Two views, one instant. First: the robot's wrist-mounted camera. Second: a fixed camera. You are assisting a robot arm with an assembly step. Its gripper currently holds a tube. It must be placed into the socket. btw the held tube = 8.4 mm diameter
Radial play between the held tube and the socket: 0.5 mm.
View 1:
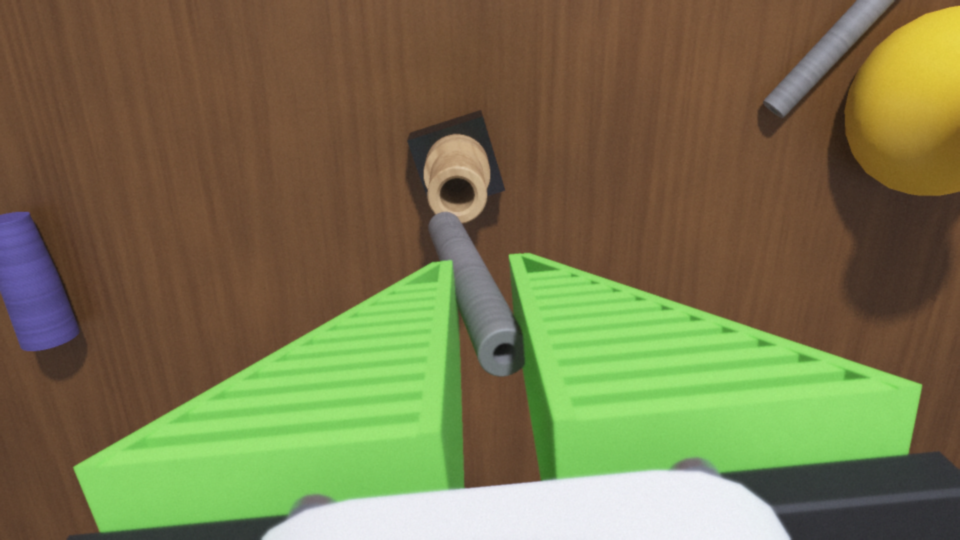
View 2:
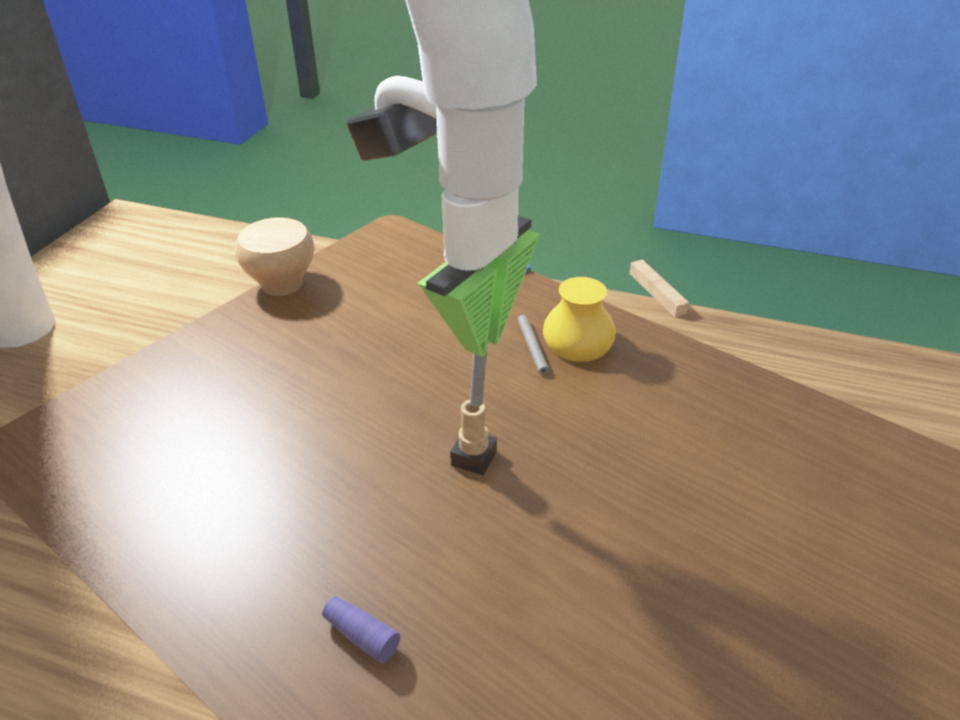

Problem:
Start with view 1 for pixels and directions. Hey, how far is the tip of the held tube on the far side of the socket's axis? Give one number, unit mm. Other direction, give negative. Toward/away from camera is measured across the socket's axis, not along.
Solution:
+6
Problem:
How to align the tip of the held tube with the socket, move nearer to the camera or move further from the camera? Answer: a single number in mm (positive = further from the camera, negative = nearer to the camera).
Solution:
-6
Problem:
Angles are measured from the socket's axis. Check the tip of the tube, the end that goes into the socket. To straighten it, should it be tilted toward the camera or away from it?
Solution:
Toward the camera
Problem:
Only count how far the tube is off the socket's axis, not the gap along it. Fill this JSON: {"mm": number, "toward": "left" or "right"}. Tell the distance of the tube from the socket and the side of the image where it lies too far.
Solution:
{"mm": 3, "toward": "left"}
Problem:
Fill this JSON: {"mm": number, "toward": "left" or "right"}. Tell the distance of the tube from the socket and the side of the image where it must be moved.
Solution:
{"mm": 3, "toward": "right"}
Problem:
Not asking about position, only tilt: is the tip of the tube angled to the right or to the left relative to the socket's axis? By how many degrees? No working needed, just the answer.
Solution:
8.7 degrees left
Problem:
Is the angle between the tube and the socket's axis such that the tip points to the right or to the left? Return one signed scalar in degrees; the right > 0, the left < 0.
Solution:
-8.7
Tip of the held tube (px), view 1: (444,227)
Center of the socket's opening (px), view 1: (457,196)
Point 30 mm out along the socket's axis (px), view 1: (457,233)
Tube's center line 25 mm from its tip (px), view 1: (460,260)
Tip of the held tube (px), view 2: (476,403)
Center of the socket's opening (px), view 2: (472,407)
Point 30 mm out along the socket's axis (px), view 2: (472,372)
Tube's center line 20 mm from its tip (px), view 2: (478,376)
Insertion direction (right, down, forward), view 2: [0.01, 0.78, 0.63]
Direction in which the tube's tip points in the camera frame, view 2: [-0.07, 0.86, 0.51]
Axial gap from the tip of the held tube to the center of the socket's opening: 9 mm
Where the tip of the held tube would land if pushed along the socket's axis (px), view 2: (476,413)
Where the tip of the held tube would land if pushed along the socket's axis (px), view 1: (445,216)
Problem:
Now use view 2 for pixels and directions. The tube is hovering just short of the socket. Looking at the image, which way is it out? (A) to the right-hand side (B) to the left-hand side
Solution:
A
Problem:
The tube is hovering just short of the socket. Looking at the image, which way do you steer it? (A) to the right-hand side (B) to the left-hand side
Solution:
B
